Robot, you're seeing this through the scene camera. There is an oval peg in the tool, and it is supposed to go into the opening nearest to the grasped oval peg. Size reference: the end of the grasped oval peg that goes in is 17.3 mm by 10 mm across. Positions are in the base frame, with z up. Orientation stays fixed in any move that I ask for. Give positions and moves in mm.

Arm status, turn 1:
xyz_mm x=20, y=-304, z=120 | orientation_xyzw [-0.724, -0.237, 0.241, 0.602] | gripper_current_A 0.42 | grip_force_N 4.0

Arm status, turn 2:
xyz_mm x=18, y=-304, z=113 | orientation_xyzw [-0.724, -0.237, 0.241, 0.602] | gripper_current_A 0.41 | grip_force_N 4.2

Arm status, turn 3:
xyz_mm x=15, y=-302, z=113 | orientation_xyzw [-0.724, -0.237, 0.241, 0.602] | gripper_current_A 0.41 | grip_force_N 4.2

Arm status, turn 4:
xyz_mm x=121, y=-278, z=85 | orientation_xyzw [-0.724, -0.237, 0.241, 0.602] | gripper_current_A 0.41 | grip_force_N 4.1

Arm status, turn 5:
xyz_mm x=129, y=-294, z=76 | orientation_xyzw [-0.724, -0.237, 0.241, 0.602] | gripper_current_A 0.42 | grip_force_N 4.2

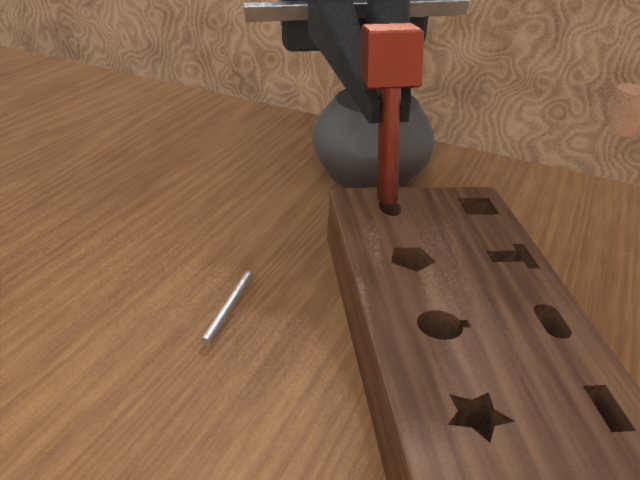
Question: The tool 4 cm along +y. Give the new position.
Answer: x=129, y=-254, z=76

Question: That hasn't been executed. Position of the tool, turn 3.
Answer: x=15, y=-302, z=113

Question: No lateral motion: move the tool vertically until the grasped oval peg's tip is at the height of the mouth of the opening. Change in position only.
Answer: x=0, y=0, z=-5
